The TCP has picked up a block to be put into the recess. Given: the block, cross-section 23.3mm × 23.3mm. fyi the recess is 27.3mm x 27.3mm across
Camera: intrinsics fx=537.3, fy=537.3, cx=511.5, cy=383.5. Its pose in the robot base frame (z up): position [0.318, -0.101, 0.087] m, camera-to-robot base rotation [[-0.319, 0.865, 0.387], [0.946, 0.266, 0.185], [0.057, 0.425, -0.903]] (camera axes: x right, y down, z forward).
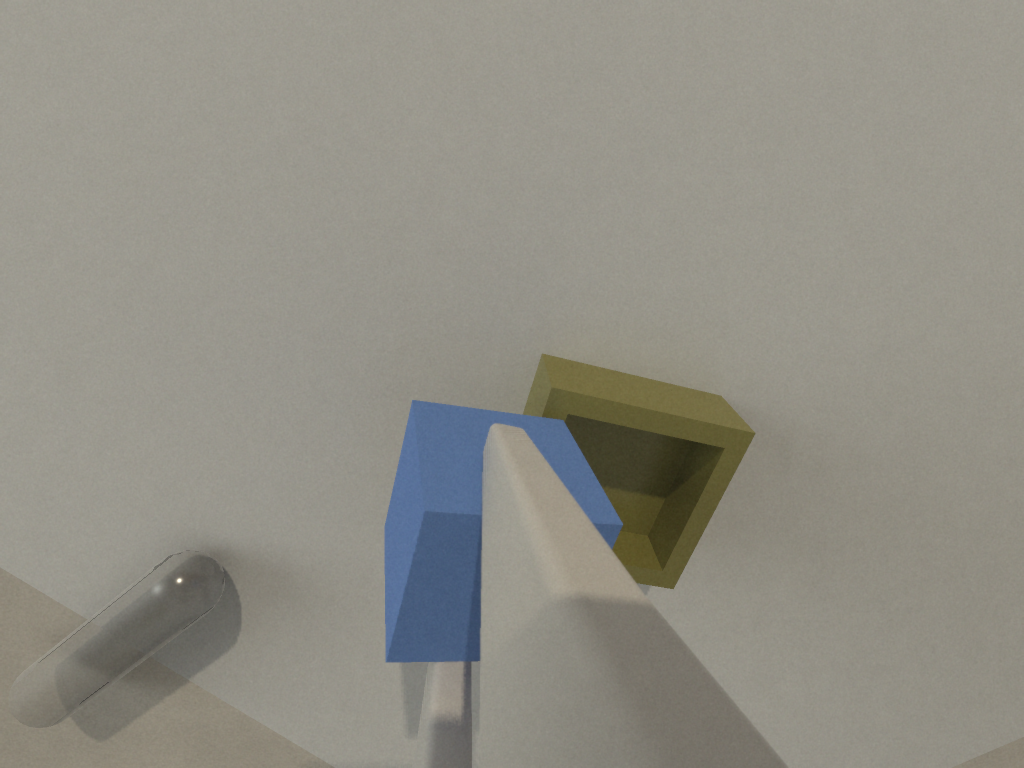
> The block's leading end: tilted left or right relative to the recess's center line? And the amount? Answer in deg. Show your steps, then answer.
Leading end at (472, 474)
10 mm back along its center line: (483, 517)
If it were straight, that would be at (471, 515)
The difference has a component of 10.4 px right
At about 7.14 px/mm, that's 10.4 / 7.14 = 1.5 mm
Its tail end leans asin(1.5 / 10) = 9° that way, so its leading end points left
=> left, 9 degrees
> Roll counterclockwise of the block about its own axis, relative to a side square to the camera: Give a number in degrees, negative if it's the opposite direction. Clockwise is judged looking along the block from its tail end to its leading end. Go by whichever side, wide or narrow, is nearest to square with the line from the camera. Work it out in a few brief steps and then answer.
Across its leading end, its midline runs from (397, 467) to (541, 480)
Square to the camera, that would run from (398, 493) to (544, 455)
So it's rolled about 25° clockwise
=> -25
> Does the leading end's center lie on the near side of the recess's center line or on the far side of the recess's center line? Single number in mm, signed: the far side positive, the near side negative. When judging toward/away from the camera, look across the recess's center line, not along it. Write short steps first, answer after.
Leading end at (472, 474), recess at (619, 499)
Gap along the axis ≈ 3.1 mm
Pushed straight in, it lands at (472, 463)
Its miss has a component of 62.9 px to the near side
Scale that way ≈ 4.97 px/mm
Offset = 62.9 / 4.97 = 12.7 mm
=> -12.7
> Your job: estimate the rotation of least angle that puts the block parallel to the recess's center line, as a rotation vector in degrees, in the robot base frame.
[9, 1, 0]
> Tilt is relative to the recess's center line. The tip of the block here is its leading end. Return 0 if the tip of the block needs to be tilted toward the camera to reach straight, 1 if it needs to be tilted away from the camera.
1
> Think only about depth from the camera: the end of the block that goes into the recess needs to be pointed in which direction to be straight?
Away from the camera
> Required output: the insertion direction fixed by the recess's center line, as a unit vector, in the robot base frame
[0.00, 0.00, -1.00]
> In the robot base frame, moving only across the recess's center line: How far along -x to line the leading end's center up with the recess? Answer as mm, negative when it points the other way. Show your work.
Move right ≈ 22.6 mm, along [-0.49, 0.87, 0.00]
Move to the far side ≈ 12.7 mm, along [0.87, 0.49, 0.00]
x: 22.6 × -0.49 + 12.7 × 0.87 = 0.0 mm
=> 0.0
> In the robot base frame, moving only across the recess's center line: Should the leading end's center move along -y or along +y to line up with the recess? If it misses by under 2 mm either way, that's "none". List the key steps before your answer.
Move right ≈ 22.6 mm, along [-0.49, 0.87, 0.00]
Move to the far side ≈ 12.7 mm, along [0.87, 0.49, 0.00]
y: 22.6 × 0.87 + 12.7 × 0.49 = 25.9 mm
=> +y
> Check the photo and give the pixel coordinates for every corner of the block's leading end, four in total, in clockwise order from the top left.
(412, 399), (563, 419), (522, 535), (384, 527)
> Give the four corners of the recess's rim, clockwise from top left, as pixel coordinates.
(567, 413), (724, 448), (662, 571), (520, 546)
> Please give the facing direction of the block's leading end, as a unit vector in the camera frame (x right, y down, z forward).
[-0.21, -0.45, 0.86]
